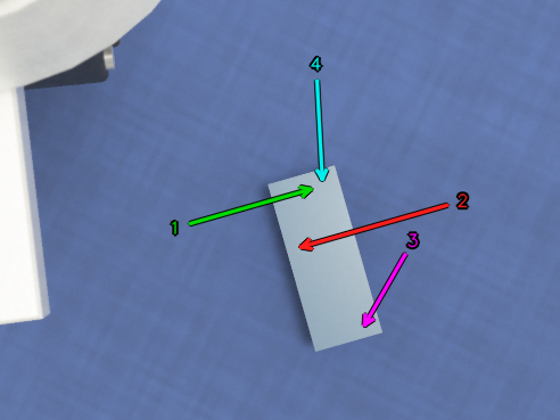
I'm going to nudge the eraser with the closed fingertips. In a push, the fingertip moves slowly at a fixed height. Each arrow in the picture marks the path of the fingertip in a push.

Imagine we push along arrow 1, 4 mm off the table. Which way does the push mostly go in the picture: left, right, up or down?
right

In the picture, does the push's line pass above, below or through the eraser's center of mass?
Above it

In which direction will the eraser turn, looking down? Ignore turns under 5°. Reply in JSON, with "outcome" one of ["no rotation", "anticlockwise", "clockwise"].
{"outcome": "clockwise"}
